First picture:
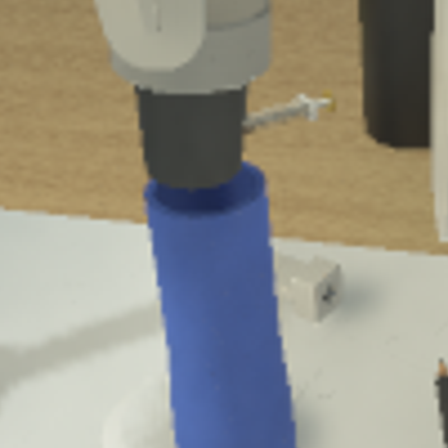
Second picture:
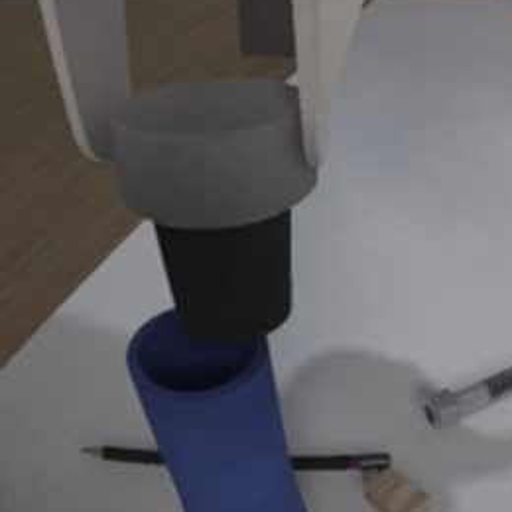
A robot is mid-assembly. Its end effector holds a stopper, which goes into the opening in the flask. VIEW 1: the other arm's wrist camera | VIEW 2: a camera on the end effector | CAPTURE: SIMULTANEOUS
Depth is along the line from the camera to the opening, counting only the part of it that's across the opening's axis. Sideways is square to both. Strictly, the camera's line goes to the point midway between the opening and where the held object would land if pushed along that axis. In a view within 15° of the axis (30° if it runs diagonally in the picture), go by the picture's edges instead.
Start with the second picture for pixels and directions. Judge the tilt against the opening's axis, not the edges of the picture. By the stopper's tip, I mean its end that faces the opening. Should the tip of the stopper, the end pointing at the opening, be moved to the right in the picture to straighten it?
Yes

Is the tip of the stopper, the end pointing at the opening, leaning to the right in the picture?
No

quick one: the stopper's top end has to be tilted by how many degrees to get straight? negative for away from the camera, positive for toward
+5°

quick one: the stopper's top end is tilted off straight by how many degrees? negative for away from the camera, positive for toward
-5°

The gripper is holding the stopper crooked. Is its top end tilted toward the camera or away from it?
away

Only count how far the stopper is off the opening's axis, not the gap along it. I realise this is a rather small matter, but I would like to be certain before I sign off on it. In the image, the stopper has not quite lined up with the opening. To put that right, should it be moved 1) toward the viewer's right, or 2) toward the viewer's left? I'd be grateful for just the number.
2
